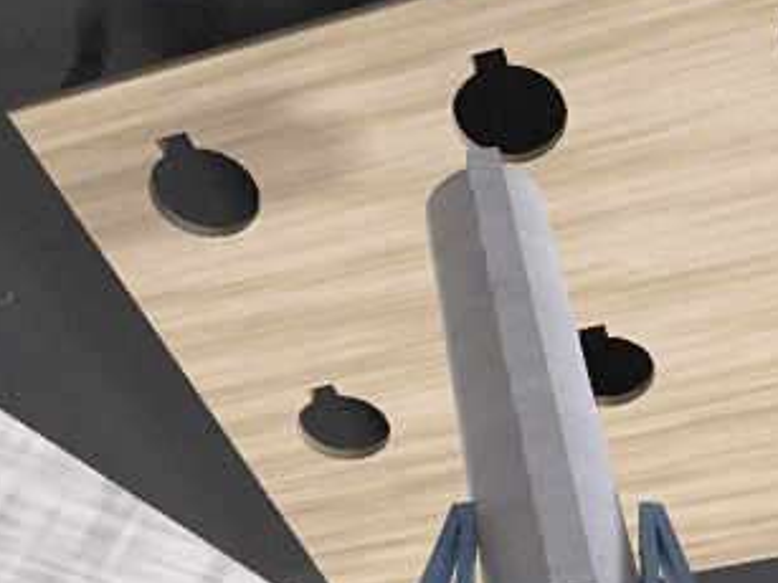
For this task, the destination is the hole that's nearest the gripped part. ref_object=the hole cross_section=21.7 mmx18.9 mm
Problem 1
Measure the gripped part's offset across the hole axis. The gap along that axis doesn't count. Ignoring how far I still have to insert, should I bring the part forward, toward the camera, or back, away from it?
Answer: I should bring it forward.

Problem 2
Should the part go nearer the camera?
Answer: Yes

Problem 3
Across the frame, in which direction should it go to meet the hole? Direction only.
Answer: right

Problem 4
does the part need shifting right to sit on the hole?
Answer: yes

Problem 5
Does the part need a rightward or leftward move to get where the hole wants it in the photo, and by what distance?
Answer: Rightward, 3 mm

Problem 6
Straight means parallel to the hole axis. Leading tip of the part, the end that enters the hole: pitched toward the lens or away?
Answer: Toward the lens

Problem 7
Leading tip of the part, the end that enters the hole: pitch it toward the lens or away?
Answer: Away

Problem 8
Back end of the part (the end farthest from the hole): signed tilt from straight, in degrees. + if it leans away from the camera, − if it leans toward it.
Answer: 4°

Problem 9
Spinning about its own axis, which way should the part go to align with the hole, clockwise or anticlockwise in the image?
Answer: It should go anticlockwise.

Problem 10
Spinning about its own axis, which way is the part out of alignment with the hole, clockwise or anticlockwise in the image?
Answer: It's out clockwise.

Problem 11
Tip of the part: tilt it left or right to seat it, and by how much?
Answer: Right by 10°

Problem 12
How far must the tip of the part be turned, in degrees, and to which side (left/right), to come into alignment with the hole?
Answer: 10 degrees, right
